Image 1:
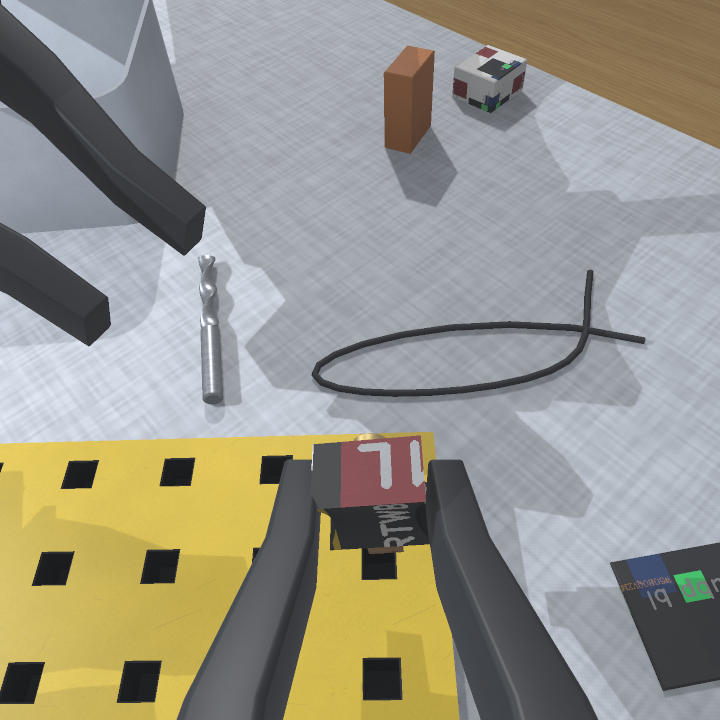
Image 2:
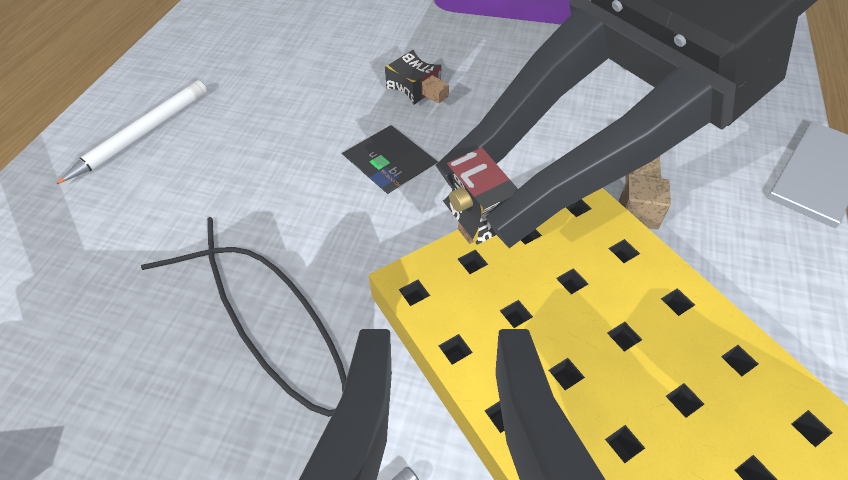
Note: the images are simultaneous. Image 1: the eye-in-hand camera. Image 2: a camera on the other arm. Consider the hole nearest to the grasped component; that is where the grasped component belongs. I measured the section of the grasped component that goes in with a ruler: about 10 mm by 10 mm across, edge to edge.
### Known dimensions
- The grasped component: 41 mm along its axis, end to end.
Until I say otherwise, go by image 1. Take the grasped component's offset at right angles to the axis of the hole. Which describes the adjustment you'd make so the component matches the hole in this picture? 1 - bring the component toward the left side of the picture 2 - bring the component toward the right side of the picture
1
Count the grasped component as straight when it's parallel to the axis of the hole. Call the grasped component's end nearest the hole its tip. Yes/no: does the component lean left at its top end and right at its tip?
yes
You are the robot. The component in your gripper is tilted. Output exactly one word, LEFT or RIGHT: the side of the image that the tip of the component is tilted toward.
RIGHT
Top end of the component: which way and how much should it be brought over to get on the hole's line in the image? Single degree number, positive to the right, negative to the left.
6.1°
